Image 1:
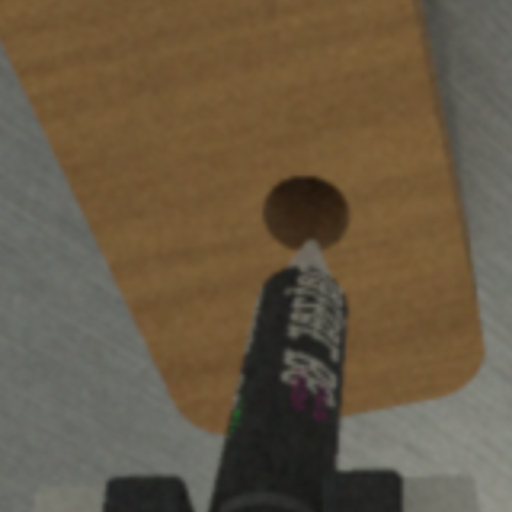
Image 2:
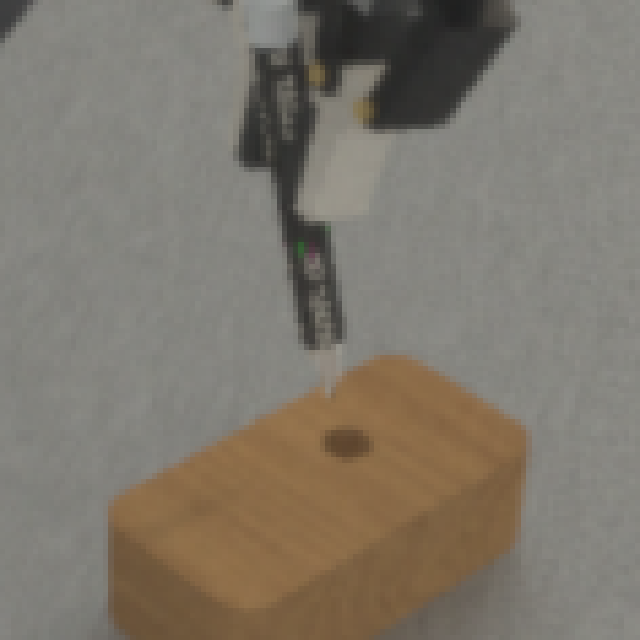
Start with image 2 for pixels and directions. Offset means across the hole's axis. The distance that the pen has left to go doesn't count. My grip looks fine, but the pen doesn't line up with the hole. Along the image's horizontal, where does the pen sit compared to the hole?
To the left of it.
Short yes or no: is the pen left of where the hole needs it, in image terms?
Yes
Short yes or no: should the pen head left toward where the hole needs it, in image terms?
No
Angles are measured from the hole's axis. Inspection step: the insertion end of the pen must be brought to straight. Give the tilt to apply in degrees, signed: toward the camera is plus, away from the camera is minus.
8°
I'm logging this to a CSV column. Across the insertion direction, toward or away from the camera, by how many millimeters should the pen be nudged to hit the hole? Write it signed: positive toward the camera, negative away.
-1.1
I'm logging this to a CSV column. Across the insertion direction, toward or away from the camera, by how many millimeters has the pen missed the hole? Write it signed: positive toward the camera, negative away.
1.1
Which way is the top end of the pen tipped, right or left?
It's tipped left.
